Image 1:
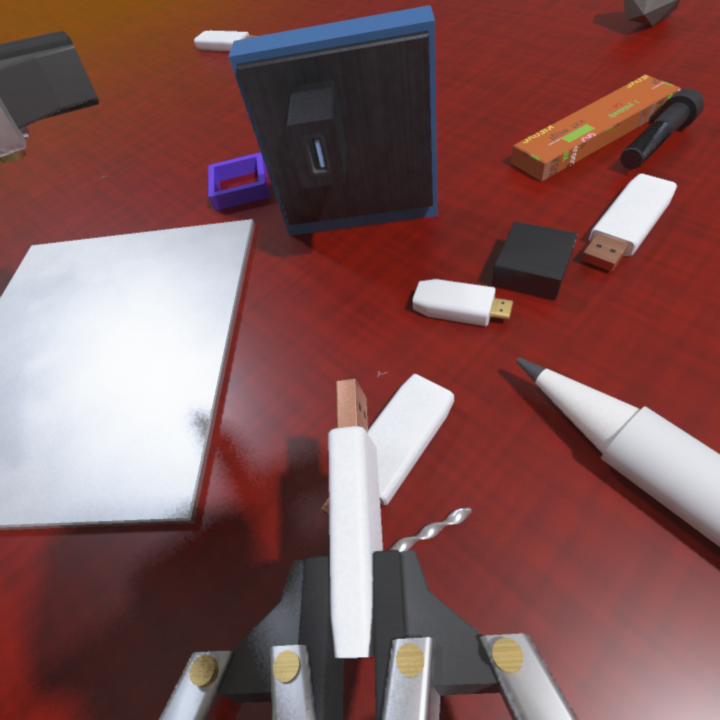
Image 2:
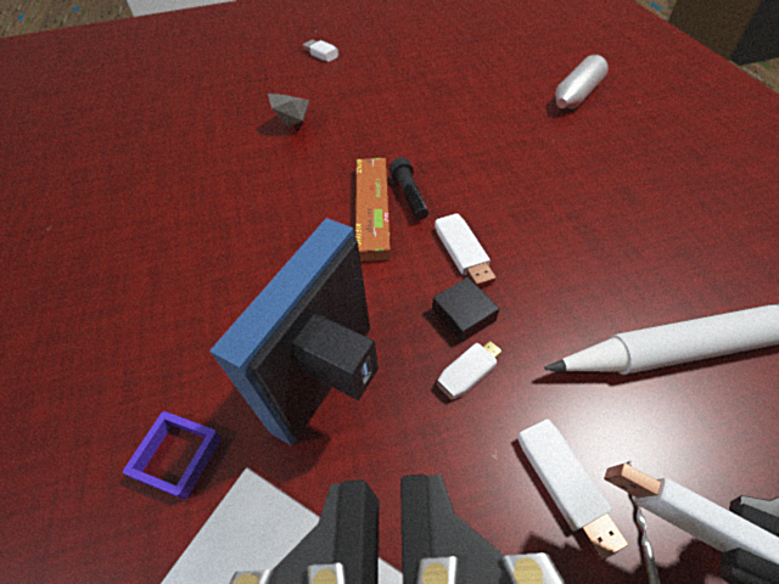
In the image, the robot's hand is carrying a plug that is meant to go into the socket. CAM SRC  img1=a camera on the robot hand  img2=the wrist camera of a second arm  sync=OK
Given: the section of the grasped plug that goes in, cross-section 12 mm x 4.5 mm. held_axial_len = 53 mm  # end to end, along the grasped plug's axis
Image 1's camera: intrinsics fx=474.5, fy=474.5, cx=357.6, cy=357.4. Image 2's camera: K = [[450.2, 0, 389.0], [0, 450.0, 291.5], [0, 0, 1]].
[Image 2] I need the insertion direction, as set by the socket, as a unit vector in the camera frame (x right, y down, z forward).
[-0.87, -0.36, 0.32]
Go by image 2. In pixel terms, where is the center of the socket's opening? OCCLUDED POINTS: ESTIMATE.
(366, 371)
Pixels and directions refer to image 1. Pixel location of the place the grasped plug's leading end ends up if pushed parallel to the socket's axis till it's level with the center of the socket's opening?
(348, 170)
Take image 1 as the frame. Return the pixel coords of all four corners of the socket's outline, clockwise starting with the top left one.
(305, 139), (320, 136), (328, 171), (314, 173)
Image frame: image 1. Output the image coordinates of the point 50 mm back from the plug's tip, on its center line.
(360, 634)
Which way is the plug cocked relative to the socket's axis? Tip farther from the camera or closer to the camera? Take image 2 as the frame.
Closer
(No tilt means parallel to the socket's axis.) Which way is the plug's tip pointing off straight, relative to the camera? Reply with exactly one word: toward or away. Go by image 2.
toward
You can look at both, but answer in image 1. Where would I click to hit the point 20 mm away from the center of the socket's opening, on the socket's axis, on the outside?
(315, 192)
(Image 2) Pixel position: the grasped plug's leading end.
(613, 471)
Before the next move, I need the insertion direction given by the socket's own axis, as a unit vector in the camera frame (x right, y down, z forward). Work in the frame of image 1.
[-0.02, -0.81, 0.58]
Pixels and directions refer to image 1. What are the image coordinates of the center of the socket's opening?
(317, 155)
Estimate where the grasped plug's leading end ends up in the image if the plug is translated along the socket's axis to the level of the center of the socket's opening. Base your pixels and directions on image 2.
(380, 360)
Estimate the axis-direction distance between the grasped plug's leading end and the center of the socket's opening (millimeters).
88.1 mm
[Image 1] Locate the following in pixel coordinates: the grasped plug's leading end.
(351, 389)
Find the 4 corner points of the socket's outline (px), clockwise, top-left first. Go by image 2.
(368, 357), (370, 373), (364, 384), (360, 369)
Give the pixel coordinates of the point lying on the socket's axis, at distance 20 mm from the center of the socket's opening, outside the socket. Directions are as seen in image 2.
(414, 395)
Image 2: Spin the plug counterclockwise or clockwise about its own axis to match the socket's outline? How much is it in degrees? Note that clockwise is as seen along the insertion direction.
Clockwise, 4.6 deg
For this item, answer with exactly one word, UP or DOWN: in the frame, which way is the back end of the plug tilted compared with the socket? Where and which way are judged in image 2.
DOWN
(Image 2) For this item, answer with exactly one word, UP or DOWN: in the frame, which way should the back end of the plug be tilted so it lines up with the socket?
UP
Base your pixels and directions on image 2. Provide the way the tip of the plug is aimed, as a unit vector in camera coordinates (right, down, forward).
[-0.87, -0.45, 0.20]
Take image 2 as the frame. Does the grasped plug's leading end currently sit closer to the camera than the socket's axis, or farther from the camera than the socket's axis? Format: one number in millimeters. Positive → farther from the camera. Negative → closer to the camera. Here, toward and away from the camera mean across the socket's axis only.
+10.2
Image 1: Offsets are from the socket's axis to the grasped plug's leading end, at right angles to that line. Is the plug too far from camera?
Yes
